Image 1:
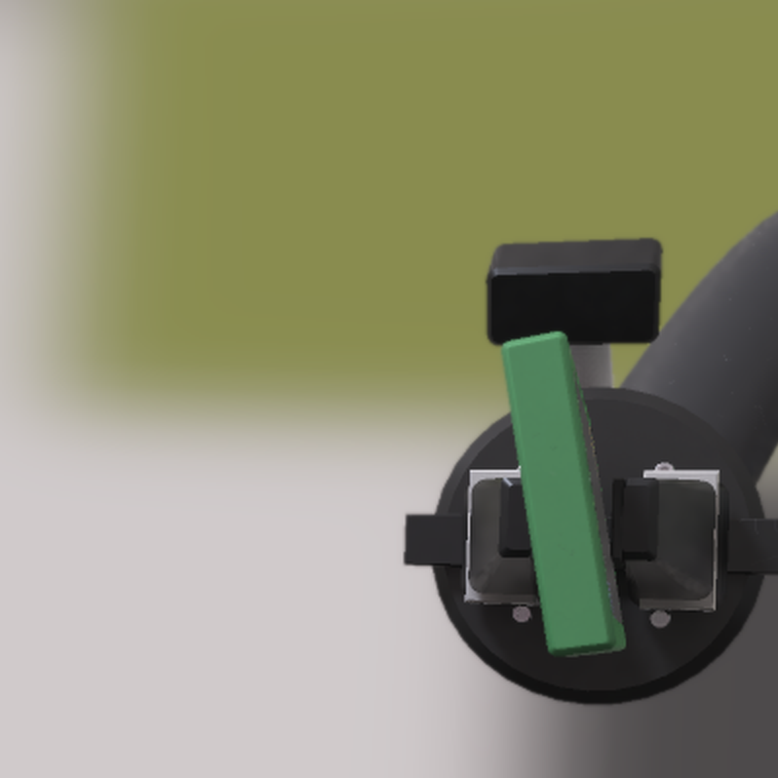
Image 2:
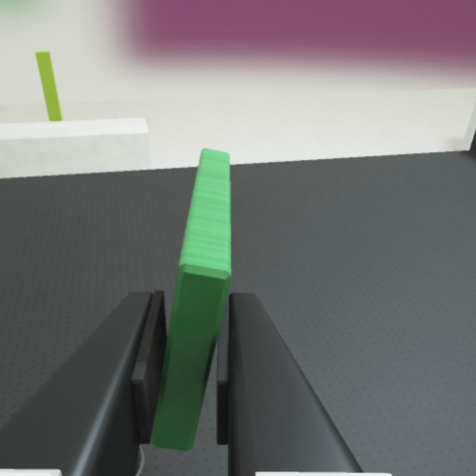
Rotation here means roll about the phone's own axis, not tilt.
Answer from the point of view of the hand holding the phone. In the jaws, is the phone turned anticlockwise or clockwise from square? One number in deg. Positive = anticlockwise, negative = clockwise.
-10
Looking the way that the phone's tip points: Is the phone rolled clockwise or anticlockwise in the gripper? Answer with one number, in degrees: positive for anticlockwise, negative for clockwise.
-10
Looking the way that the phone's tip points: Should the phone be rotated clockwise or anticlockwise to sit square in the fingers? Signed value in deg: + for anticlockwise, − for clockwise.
10
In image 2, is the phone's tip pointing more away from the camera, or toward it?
Away
